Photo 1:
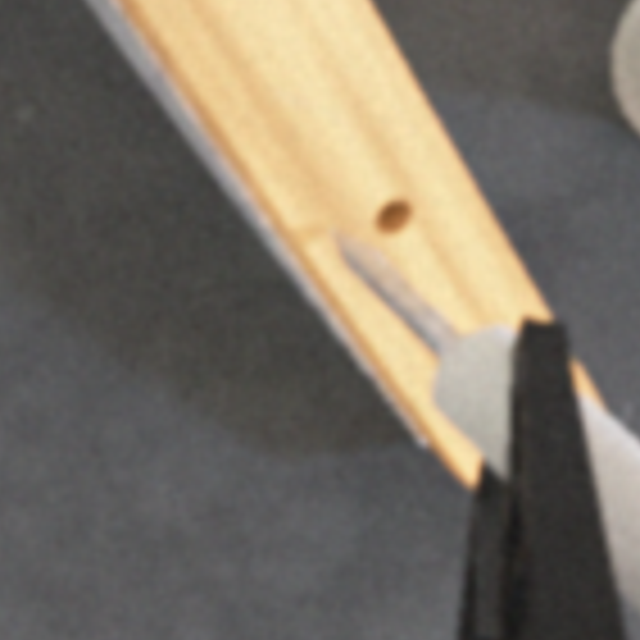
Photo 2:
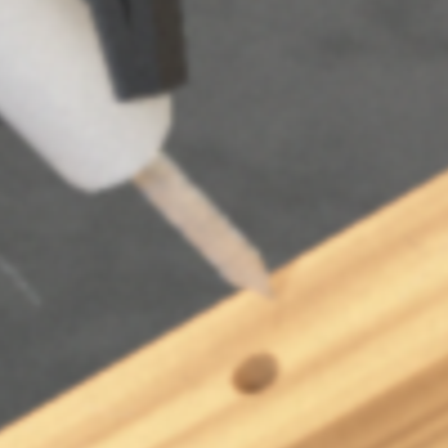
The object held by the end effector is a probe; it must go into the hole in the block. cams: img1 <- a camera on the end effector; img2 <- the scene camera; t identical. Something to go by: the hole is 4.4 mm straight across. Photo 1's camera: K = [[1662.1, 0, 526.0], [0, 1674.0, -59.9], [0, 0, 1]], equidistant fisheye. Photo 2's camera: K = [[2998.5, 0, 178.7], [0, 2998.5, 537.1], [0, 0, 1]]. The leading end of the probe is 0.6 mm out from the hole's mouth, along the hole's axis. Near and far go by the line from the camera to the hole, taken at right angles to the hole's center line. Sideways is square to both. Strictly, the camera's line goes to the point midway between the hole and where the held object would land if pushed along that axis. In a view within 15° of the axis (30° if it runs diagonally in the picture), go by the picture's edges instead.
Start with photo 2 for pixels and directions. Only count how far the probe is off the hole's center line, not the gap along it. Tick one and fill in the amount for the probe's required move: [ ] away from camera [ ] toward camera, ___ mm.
Toward camera, 5.9 mm
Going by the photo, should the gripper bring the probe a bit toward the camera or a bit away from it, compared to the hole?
A bit toward the camera, 5.9 mm.
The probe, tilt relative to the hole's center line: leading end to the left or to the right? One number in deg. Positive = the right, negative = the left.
9
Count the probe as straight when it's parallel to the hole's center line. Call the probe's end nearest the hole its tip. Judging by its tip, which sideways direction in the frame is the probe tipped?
Right
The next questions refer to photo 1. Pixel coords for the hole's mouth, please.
(393, 217)
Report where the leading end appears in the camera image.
(332, 230)
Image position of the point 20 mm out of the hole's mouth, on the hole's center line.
(495, 313)
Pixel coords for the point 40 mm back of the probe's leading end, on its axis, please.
(583, 474)
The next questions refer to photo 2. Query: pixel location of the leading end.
(273, 297)
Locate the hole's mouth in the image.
(255, 373)
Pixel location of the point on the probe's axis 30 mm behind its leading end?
(75, 92)
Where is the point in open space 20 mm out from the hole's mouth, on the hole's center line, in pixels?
(154, 217)
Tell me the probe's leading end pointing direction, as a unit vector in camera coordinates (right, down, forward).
[0.53, 0.46, 0.71]
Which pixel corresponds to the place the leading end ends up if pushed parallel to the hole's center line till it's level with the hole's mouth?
(276, 302)
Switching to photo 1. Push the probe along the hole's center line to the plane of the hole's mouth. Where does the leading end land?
(329, 227)
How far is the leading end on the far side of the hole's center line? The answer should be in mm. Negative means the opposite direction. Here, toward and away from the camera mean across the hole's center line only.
-5.2
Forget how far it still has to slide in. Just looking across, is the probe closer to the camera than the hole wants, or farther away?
closer
